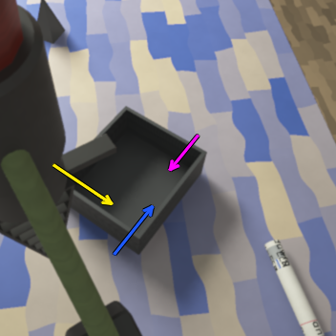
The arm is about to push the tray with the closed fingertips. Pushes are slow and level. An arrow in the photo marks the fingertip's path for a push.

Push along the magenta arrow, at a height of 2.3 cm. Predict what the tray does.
It slides, and turns clockwise by about 15° (seen from above).

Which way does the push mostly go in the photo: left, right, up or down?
down
